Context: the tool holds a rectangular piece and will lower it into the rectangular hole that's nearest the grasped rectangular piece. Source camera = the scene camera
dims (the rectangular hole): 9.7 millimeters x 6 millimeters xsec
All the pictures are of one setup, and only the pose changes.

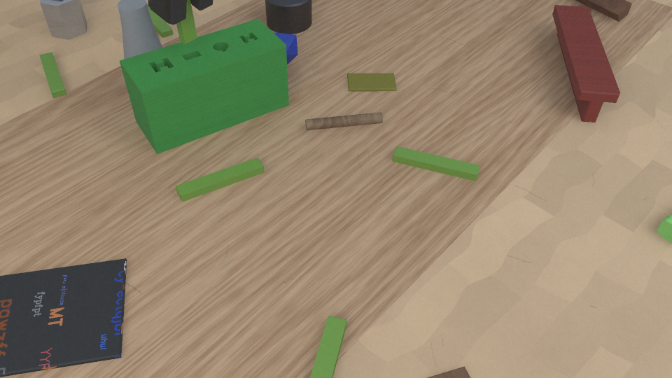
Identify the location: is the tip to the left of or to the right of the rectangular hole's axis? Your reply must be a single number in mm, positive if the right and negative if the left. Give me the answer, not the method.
0.0
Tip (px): [189, 40]
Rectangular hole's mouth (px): [191, 55]
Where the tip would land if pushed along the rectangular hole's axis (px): [191, 55]
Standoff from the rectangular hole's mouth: 9.8 mm

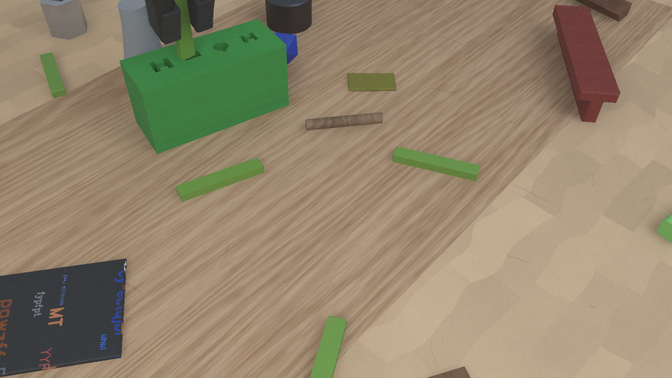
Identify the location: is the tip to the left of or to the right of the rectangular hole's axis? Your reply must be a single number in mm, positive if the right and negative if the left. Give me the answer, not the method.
-2.8
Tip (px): [186, 56]
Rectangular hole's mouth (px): [191, 55]
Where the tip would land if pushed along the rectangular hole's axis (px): [186, 57]
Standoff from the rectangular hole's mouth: 0.4 mm

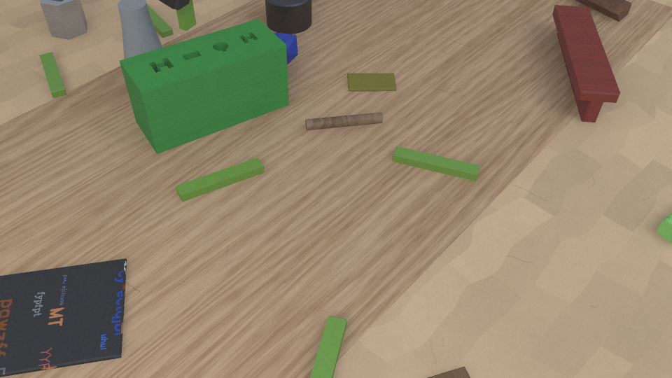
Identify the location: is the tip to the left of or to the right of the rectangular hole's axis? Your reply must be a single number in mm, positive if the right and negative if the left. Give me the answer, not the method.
0.8
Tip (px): [188, 27]
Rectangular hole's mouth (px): [191, 55]
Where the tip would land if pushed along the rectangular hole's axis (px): [192, 53]
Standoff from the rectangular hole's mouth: 16.9 mm

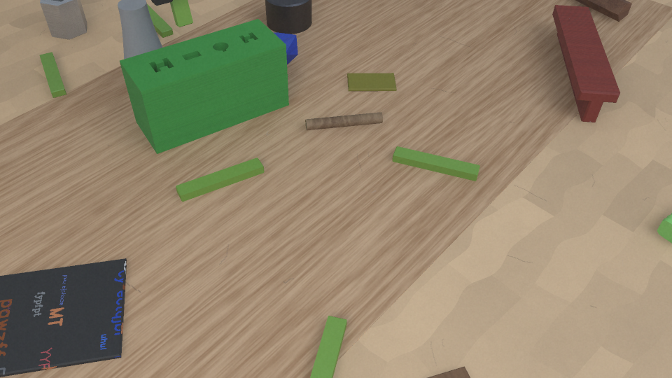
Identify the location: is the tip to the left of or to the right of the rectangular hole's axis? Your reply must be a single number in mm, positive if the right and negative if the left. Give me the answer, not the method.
-0.8
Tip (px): [184, 24]
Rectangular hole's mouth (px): [191, 55]
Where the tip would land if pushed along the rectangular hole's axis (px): [189, 53]
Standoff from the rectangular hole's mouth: 18.3 mm
